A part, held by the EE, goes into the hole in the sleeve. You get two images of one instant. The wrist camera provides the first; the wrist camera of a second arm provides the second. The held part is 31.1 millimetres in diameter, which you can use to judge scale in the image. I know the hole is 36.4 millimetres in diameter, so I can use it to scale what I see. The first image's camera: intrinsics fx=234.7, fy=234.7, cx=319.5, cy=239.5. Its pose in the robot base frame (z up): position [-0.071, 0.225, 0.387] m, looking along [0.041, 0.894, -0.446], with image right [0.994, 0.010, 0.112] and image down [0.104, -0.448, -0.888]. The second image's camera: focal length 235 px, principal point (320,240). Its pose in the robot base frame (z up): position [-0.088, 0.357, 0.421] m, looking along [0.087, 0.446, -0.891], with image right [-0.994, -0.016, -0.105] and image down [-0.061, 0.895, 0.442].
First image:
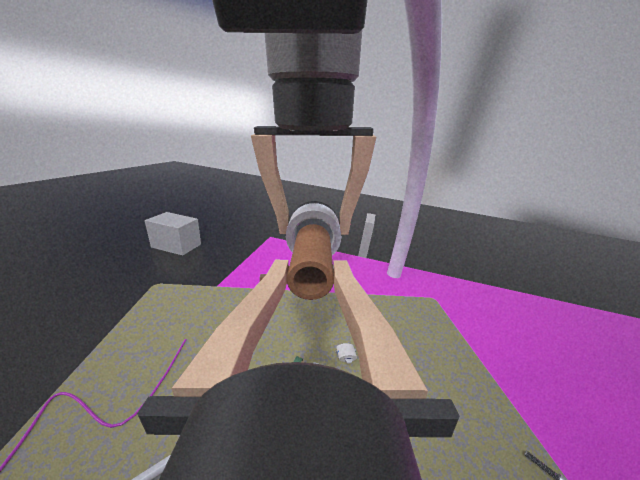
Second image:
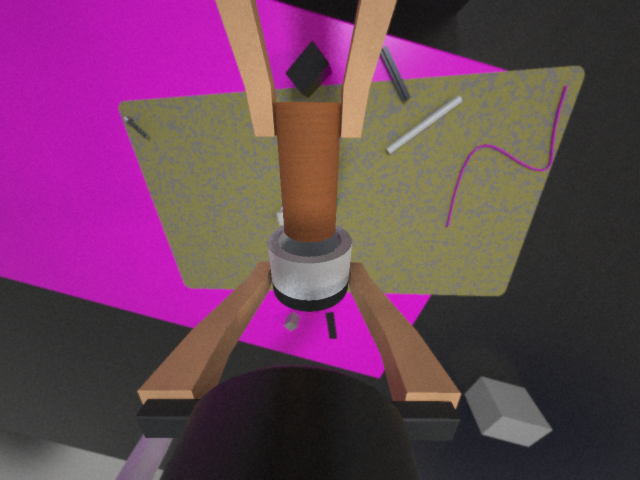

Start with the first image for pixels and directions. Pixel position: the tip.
(313,240)
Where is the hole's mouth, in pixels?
(313,237)
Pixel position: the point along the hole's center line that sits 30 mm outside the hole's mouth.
(312,251)
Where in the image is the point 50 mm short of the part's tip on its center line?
(311,268)
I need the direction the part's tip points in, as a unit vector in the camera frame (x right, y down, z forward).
[0.00, -0.39, 0.92]
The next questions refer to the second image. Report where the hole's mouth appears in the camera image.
(310,239)
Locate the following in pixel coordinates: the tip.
(309,229)
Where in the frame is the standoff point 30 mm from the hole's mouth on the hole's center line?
(309,192)
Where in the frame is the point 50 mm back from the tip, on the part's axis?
(308,140)
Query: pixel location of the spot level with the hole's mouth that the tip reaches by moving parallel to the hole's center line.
(310,239)
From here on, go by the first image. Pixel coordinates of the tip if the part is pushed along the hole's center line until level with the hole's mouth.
(313,237)
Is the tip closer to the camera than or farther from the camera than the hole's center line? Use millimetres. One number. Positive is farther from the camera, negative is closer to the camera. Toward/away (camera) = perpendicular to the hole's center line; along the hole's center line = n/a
0.0
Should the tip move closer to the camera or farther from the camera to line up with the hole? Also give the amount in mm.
0.0 mm
